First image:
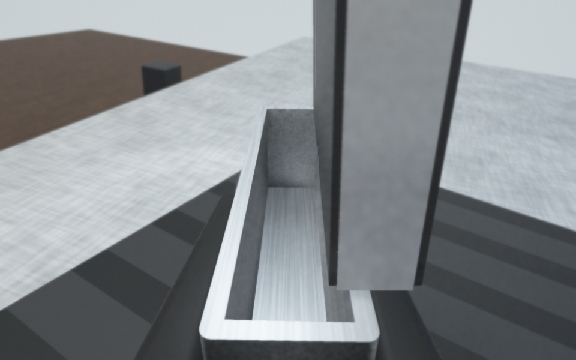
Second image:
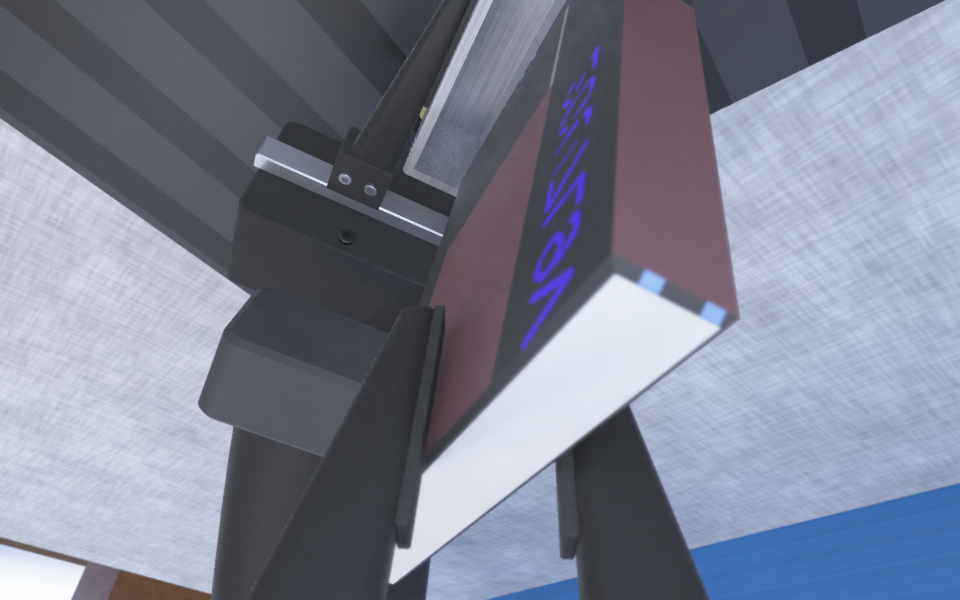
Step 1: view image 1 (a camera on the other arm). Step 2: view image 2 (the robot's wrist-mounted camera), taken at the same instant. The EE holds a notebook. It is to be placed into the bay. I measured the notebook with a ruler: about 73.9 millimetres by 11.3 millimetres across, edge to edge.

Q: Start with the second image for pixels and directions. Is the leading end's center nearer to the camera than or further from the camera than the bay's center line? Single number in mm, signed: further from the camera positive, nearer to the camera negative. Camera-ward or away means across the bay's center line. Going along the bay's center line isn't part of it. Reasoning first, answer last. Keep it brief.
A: The second image: leading end at [552, 73], bay at [504, 57]
The first image: leading end at [344, 161], bay at [291, 168]
Let g be the gap along the axis, d the offset away from the second image's camera, and s the offset to the right in the second image
s ≈ 11.4 mm
In the second image it looks 0.4 mm out along the axis: 0.45 g + 0.89 d - 0.08 s = 0.4
In the first image it looks 1.6 mm out along the axis: 0.89 g - 0.43 d + 0.14 s = 1.6
Solving: g = 0.6 mm, d = 1.2 mm
So: 1.2
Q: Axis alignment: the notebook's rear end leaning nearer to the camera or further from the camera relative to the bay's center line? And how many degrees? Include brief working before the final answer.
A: If it were straight, the notebook would be seen about 27° from end-on
It's seen about 26° from end-on
Its rear end leans 27 - 26 = 1° nearer to the camera, so its leading end points further from the camera
So: Nearer, 1°
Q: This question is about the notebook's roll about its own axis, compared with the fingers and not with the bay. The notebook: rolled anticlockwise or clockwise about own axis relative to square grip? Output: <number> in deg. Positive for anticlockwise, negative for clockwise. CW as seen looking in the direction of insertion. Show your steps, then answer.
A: Across its leading end, its midline runs from [533, 62] to [571, 83]
Square in the fingers, that would run from [530, 70] to [574, 75]
So it's rolled about 25° clockwise
So: -25
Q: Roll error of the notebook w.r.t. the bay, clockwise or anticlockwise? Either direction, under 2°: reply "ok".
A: ok
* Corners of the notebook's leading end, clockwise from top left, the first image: [315, 108], [349, 107], [414, 287], [334, 288]
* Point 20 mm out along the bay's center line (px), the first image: [293, 69]
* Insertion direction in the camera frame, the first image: [-0.01, 0.88, 0.48]
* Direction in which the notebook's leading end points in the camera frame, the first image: [0.03, 0.88, 0.47]
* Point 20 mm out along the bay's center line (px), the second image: [492, 103]
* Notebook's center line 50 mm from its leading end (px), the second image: [524, 207]
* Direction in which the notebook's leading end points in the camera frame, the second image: [0.18, -0.70, 0.69]
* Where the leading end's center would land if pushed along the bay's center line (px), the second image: [552, 71]
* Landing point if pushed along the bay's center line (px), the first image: [344, 164]
